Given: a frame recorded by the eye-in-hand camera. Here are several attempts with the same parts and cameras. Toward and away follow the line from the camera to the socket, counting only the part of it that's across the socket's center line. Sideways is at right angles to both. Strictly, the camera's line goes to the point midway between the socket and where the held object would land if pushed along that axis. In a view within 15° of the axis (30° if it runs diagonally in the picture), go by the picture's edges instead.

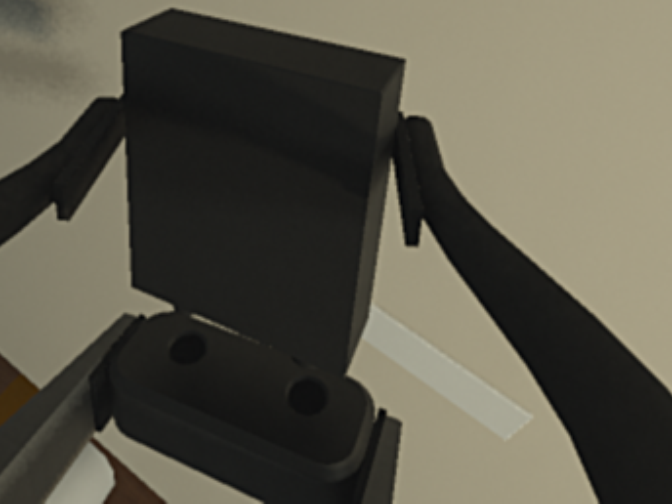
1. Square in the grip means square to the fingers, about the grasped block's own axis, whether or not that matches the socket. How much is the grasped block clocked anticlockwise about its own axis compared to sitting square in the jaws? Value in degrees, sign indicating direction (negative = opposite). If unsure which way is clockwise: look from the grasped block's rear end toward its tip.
-19

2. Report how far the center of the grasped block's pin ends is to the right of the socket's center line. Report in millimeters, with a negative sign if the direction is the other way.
0.3

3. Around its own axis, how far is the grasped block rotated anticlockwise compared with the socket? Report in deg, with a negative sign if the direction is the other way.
-1

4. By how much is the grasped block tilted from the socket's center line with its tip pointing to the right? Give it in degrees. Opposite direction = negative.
-2

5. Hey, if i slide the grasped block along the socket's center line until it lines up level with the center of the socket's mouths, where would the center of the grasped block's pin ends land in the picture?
(246, 361)

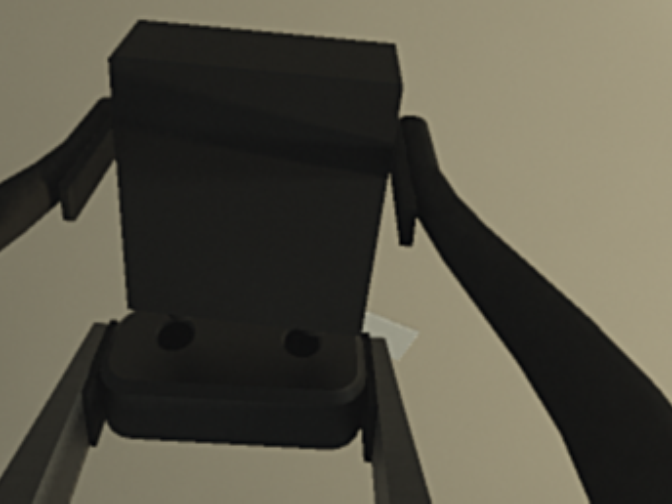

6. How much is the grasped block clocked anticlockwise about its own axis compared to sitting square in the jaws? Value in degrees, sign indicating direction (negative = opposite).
0

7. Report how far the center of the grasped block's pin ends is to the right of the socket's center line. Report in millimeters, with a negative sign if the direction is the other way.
2.3

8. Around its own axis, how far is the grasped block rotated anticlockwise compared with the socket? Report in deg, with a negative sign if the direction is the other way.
-2

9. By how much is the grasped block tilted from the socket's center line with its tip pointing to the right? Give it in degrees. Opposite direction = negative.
-2

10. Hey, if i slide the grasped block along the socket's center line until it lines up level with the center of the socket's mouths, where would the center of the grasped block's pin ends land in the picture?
(247, 340)

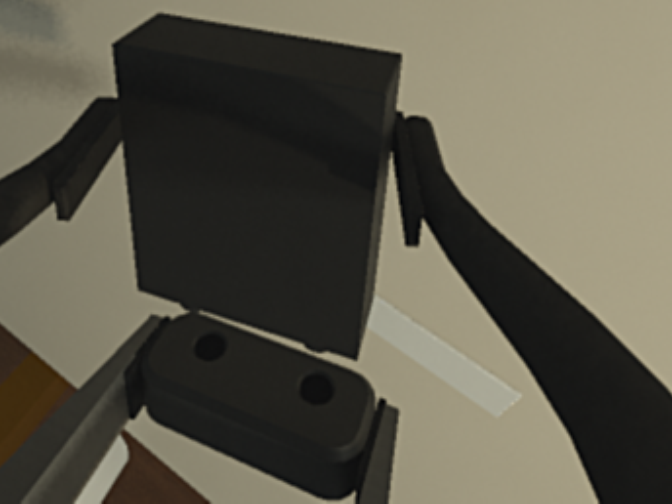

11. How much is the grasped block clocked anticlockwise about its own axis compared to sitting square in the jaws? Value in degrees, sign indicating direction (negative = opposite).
-14

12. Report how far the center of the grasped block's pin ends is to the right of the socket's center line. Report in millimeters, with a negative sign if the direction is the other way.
-1.6

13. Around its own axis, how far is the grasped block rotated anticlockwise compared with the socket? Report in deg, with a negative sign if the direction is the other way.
3

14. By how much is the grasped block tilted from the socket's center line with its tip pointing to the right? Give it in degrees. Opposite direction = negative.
0

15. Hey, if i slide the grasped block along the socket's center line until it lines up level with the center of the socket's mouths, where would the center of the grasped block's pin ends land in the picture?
(254, 393)

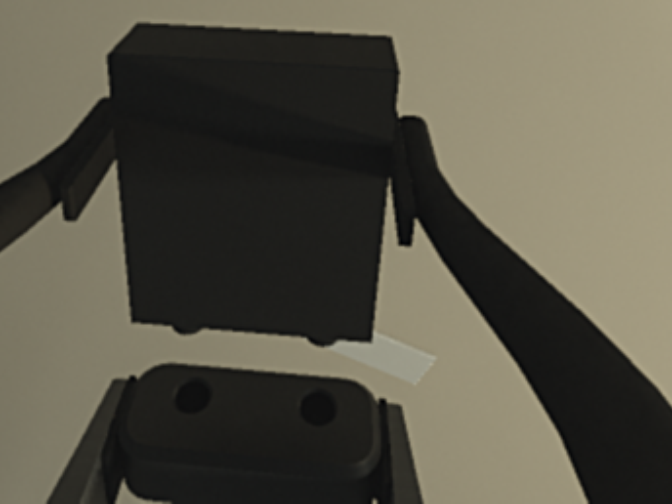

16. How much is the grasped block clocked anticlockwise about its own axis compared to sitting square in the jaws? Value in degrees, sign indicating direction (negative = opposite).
0

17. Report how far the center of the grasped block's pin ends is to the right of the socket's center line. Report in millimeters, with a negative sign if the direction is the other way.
0.0

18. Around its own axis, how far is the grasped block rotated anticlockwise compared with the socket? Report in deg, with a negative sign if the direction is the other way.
0

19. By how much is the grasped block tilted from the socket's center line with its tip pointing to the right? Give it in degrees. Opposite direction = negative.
0

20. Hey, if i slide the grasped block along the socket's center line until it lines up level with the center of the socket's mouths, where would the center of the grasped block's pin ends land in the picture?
(254, 400)

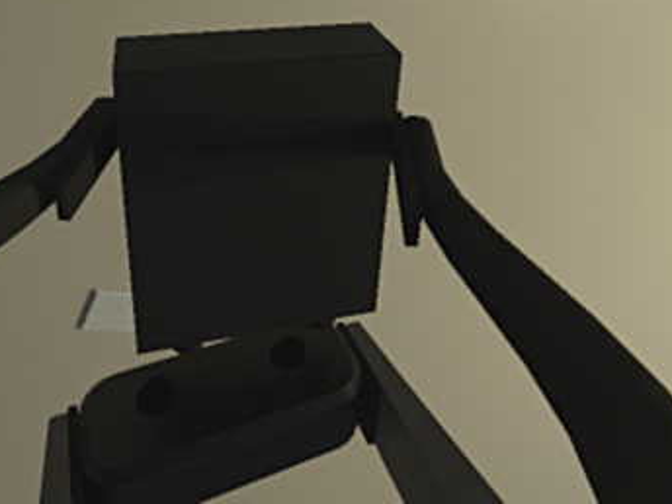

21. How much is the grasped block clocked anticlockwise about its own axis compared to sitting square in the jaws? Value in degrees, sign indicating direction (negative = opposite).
18

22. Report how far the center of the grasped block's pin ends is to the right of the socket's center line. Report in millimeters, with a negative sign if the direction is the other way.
6.9

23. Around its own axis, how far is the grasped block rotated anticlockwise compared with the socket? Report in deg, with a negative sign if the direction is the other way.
-8

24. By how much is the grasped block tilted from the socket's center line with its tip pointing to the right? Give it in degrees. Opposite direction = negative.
0

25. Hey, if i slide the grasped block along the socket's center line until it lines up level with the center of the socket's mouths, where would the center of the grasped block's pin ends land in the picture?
(254, 351)

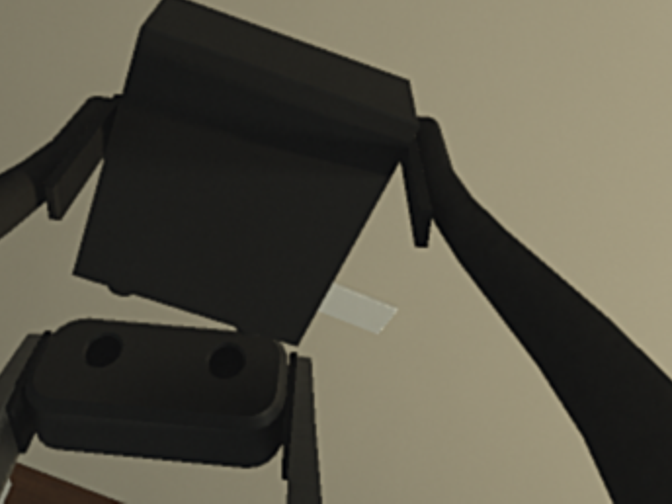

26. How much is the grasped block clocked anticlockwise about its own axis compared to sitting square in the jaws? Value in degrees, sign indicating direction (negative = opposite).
0

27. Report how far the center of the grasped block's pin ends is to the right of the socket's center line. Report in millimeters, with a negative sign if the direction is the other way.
6.1

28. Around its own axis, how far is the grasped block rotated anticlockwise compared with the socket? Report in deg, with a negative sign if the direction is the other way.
0

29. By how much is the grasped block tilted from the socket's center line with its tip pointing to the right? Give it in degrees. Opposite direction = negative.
-18

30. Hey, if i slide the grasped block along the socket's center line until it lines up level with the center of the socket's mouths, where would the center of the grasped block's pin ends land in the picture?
(189, 351)

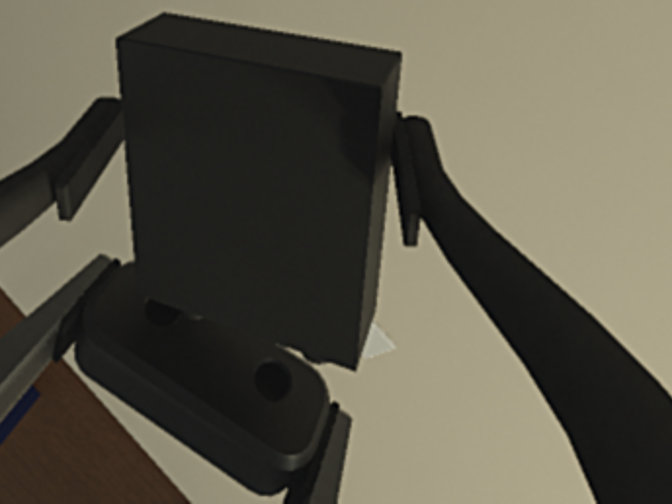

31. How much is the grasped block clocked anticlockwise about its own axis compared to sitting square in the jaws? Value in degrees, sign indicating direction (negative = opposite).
-17

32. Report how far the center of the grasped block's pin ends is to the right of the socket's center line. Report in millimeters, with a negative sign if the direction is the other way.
6.1

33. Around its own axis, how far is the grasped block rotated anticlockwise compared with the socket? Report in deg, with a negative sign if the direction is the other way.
0

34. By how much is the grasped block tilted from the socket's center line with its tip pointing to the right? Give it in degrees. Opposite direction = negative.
21

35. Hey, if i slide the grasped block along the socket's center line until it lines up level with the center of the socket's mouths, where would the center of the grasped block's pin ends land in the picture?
(242, 351)
